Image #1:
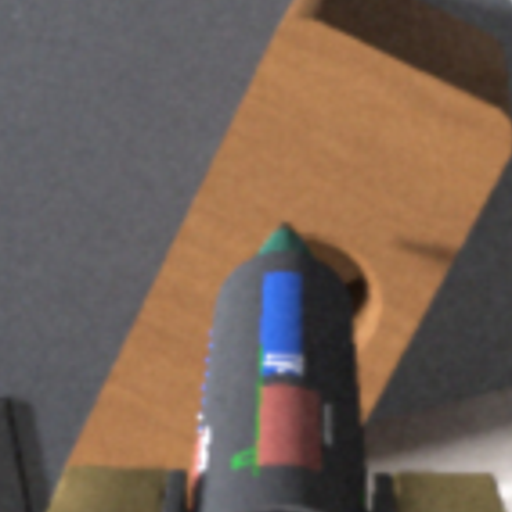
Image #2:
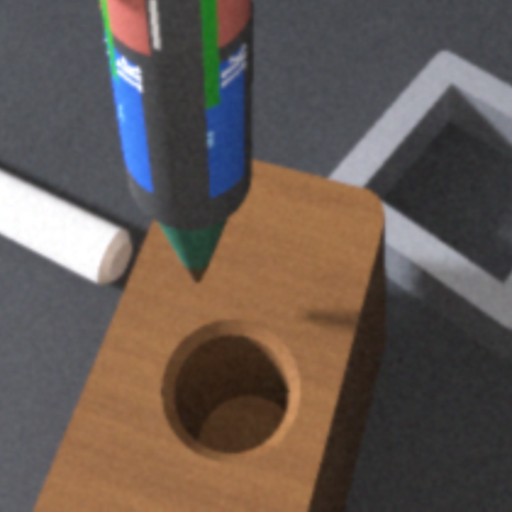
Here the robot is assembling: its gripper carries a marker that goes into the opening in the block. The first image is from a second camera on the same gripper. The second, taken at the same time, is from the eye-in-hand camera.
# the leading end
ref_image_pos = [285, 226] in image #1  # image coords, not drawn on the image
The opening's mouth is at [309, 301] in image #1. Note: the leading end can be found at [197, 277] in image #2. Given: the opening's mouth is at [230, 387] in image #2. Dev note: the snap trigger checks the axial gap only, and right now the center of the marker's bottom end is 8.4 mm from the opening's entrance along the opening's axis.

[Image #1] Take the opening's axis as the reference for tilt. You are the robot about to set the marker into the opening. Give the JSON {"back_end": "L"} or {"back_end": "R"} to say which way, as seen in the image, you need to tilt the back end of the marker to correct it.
{"back_end": "L"}

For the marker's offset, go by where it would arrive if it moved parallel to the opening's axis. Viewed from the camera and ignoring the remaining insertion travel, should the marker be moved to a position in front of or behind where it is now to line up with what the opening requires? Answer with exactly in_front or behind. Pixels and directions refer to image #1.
behind

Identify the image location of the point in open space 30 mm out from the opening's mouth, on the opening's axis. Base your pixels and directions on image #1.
[288, 384]

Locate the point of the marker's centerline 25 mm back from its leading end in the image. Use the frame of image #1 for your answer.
[284, 291]

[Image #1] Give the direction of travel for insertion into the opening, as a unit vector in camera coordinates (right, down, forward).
[0.08, -0.28, 0.96]

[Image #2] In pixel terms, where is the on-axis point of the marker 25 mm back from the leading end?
[192, 200]

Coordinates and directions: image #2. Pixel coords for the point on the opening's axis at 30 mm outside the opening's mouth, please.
[205, 307]

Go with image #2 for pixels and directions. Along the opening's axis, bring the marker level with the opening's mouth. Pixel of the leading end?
[204, 299]

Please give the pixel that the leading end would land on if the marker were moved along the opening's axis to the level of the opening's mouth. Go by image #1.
[291, 208]
